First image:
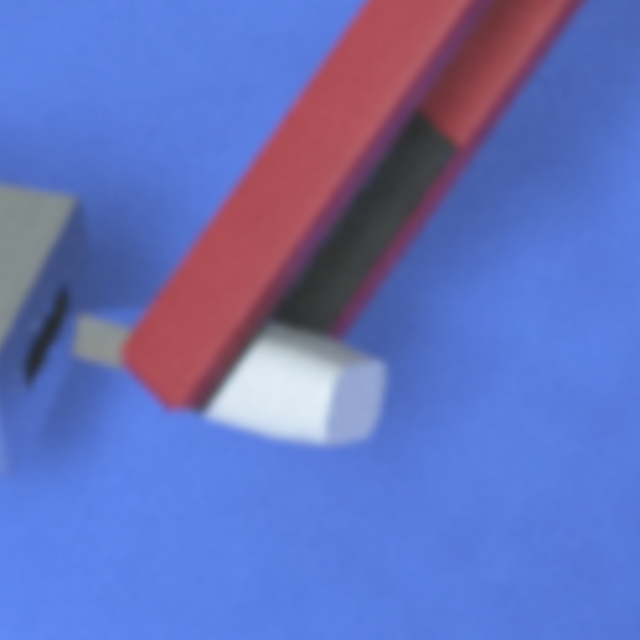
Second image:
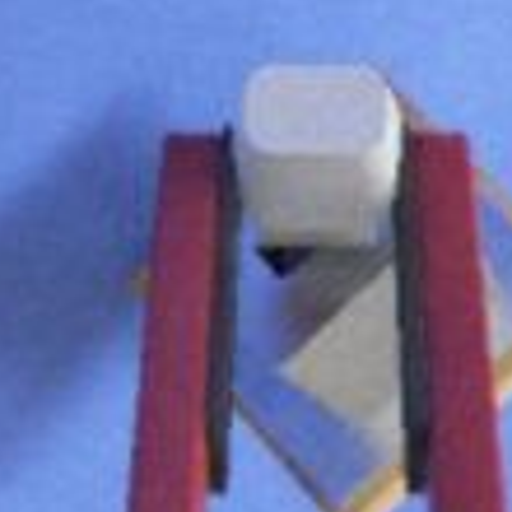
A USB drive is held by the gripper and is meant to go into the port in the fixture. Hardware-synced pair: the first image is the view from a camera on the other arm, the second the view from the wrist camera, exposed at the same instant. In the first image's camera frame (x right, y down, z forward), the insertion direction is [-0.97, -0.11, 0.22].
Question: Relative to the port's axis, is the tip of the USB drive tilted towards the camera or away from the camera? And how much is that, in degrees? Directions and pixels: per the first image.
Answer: Away, 11.5°
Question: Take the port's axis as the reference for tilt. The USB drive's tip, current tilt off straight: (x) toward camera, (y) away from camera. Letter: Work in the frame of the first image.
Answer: y
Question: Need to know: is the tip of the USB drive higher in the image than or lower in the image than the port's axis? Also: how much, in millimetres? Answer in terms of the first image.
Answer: Higher, 1.5 mm
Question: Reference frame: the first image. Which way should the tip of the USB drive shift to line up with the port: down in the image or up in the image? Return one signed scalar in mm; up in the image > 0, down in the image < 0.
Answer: -1.5
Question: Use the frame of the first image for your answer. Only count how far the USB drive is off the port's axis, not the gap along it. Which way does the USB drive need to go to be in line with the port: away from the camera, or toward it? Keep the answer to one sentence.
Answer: It needs to go away from the camera.
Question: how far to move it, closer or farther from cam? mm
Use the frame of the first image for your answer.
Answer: farther, 2.7 mm
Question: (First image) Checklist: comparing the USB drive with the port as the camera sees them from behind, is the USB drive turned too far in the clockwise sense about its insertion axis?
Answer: Yes
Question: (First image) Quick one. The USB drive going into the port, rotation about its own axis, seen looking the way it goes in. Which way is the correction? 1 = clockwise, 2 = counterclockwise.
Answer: 2
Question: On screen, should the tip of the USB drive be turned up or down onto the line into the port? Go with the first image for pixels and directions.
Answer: down
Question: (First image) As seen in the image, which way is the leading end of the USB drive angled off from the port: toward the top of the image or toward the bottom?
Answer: top
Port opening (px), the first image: [46, 335]
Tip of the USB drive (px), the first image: [105, 331]
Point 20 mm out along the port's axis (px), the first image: [218, 365]
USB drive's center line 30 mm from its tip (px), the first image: [344, 400]
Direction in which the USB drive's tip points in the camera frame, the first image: [-0.90, -0.14, 0.42]
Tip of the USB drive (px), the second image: [316, 223]
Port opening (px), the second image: [309, 225]
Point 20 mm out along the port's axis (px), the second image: [264, 172]
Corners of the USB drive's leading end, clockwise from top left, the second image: [257, 202], [375, 202], [376, 245], [256, 245]
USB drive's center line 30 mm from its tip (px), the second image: [316, 114]
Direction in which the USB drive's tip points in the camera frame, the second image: [0.00, 0.38, 0.92]
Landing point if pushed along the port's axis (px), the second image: [331, 241]
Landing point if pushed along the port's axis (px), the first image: [41, 319]
